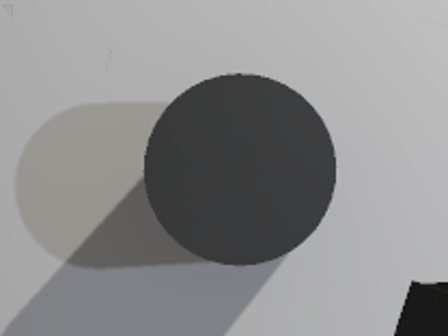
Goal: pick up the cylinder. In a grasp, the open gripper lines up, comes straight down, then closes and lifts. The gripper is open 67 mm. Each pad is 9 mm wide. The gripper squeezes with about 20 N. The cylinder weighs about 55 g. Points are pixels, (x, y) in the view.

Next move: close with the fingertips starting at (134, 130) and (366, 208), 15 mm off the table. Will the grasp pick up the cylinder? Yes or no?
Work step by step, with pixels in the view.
Way in: clear.
The fingers overlap it by 20 mm from their tips.
Width at the pads: 46 mm
Once gripped, the pads press on it head-on.
Weight: about 55 g
Center of mass: (243, 175), 2 mm horizontally from the middle of where it's gripped
The pads can hold that.
Answer: Yes
